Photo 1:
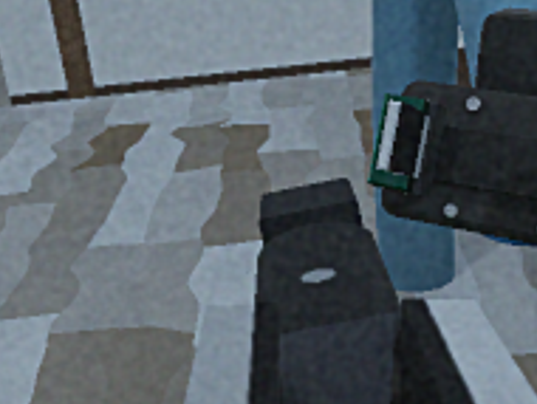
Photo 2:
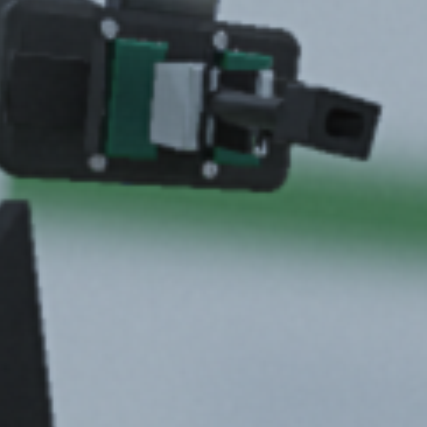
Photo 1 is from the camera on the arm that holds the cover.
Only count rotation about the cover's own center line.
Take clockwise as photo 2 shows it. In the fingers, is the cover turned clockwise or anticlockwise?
clockwise

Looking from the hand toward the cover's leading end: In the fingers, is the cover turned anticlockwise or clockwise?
anticlockwise

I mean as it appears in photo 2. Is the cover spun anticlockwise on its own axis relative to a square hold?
no

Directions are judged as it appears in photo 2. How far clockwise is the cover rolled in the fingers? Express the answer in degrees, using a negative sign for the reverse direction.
10
